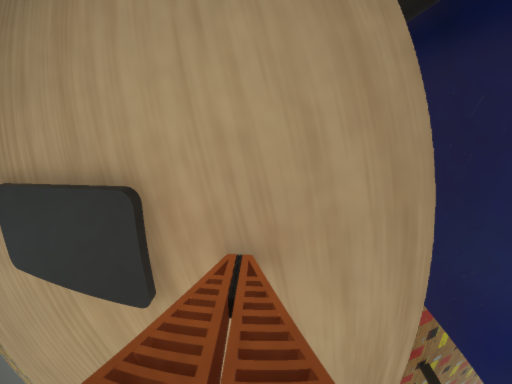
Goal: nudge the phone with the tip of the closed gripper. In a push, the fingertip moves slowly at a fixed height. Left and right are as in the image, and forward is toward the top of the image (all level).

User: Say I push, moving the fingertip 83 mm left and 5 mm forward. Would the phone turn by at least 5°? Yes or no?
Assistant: No
